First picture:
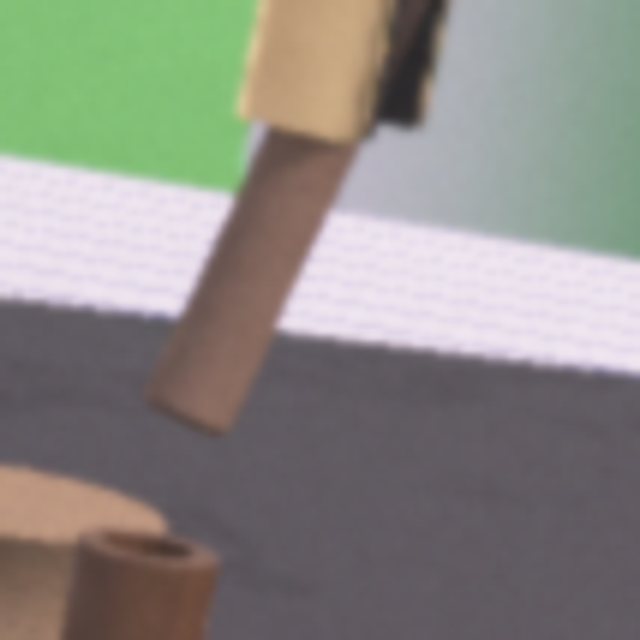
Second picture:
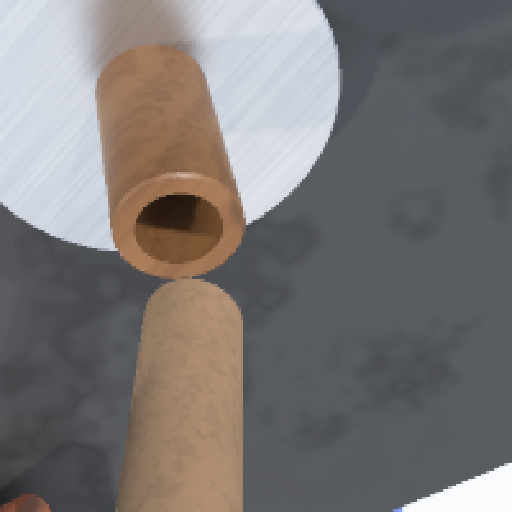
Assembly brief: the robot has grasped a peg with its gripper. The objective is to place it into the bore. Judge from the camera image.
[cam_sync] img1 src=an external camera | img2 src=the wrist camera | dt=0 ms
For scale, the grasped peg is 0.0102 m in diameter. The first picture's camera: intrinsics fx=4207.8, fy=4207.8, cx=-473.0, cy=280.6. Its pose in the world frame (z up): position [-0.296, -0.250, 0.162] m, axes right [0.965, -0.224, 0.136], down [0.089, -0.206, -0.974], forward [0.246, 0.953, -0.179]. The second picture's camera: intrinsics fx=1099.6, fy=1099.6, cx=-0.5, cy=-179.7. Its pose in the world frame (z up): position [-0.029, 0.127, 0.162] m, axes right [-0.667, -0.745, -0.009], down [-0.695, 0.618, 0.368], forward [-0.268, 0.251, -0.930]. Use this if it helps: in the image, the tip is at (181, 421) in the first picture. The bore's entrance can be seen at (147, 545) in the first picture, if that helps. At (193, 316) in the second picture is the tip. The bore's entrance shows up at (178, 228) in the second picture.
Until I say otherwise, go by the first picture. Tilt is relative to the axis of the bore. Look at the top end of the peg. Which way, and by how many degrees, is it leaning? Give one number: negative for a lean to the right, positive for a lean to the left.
-15°
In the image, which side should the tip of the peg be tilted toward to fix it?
Right
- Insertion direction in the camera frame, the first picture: [-0.14, 0.97, 0.18]
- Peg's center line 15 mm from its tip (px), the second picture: (186, 413)
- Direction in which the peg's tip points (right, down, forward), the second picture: [0.21, -0.16, 0.96]
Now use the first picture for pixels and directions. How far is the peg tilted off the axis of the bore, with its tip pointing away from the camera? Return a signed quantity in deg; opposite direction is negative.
-8
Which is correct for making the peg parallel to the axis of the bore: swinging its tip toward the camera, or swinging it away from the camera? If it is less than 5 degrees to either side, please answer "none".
Away
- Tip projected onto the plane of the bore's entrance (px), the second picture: (174, 220)
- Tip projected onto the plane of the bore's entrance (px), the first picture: (160, 547)
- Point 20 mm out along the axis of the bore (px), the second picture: (206, 369)
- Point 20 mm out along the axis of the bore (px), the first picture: (177, 370)
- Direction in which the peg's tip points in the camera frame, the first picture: [-0.41, 0.91, 0.08]
